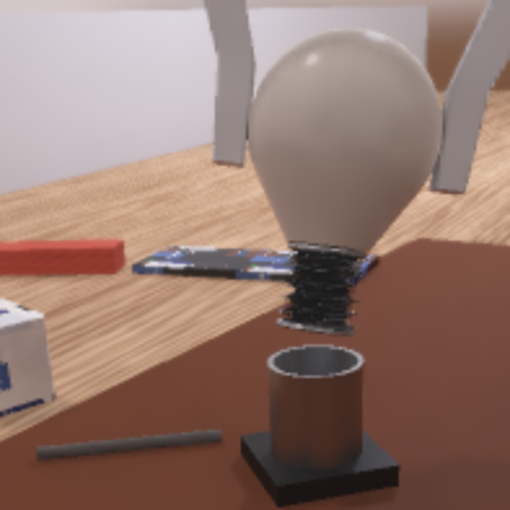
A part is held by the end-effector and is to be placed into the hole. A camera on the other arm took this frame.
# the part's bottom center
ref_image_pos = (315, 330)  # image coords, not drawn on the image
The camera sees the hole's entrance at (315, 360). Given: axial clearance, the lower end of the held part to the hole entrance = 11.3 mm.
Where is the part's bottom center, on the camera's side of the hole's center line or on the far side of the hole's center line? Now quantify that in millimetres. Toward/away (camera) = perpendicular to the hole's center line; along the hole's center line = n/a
Hard to tell from this view: somewhere between 7 mm to the camera's side and 4 mm to the far side. A closer look or another angle would help.
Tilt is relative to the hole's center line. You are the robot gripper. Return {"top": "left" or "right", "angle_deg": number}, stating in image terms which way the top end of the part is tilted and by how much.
{"top": "right", "angle_deg": 9}
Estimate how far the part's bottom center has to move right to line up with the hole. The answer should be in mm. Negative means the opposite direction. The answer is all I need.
0
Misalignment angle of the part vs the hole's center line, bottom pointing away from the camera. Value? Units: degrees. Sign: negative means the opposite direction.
-14
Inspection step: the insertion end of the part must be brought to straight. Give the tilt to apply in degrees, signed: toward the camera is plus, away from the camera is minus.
-14°
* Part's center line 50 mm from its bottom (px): (339, 166)
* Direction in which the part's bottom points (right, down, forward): [-0.13, 0.97, 0.19]
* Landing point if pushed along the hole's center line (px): (315, 364)
